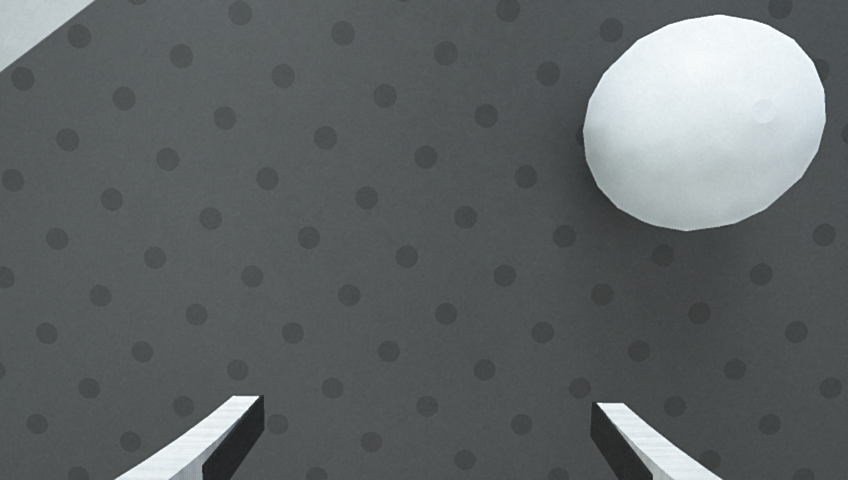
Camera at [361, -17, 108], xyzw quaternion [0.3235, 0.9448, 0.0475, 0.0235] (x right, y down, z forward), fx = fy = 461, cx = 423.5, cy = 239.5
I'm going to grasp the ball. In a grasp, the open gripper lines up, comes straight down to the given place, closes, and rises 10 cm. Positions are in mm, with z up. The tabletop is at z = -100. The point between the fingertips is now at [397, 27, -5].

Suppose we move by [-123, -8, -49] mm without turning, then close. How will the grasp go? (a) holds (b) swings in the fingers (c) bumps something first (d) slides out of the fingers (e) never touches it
a
